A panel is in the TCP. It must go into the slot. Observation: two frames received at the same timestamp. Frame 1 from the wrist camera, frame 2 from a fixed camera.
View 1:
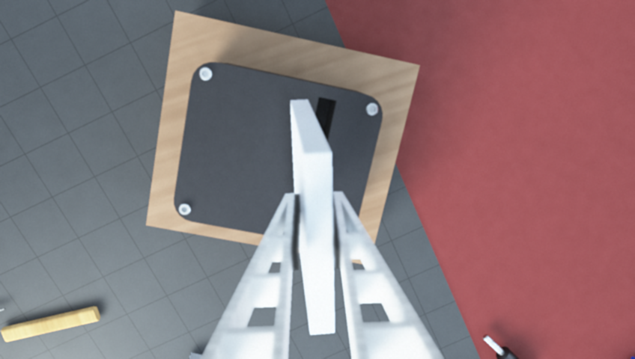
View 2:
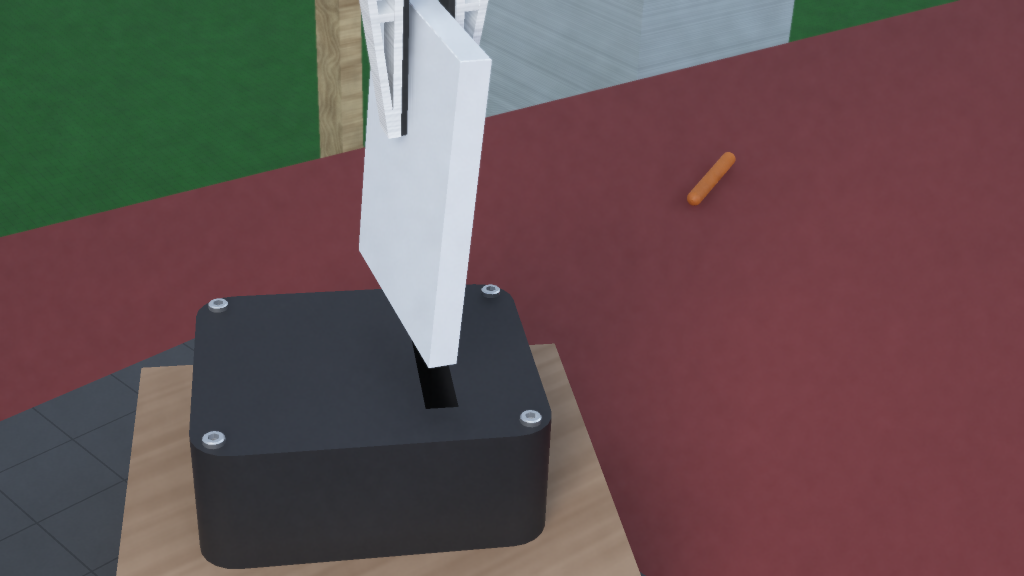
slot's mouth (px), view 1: (315, 158)
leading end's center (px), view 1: (301, 162)
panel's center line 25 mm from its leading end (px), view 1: (306, 183)
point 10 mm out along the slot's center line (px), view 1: (316, 162)
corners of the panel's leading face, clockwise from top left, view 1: (290, 100), (307, 99), (311, 219), (296, 220)
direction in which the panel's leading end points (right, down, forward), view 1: [-0.09, -0.33, 0.94]
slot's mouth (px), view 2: (429, 348)
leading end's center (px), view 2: (404, 304)
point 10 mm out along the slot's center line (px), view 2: (429, 313)
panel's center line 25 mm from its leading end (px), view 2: (412, 215)
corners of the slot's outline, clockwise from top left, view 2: (403, 297), (432, 295), (458, 406), (425, 409)
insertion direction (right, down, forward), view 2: [-0.04, 0.87, 0.49]
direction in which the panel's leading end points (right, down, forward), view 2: [-0.12, 0.83, 0.55]
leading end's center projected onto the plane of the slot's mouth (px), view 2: (405, 351)
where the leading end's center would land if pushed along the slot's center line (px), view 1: (301, 156)
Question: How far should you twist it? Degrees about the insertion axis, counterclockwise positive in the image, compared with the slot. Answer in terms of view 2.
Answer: -14
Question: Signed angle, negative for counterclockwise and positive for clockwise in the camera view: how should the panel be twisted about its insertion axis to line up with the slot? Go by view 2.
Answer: 14°
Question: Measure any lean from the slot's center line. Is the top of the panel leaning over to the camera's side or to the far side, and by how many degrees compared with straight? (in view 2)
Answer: To the camera's side, 4 degrees.
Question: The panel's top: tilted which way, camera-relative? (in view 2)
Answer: Toward the camera.
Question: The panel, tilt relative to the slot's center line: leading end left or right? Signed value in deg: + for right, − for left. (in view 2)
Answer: -4
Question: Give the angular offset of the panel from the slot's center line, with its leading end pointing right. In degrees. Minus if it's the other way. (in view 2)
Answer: -4
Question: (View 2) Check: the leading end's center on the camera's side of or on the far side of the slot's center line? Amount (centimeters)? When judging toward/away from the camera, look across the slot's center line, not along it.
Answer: 0.12 cm to the camera's side
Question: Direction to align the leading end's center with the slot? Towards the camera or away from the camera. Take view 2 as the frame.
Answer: away
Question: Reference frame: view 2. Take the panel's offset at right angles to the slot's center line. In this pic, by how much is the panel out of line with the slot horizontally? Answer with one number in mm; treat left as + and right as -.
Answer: +5.9 mm
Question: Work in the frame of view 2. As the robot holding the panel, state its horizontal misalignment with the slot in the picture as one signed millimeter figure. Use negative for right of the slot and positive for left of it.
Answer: +5.9 mm
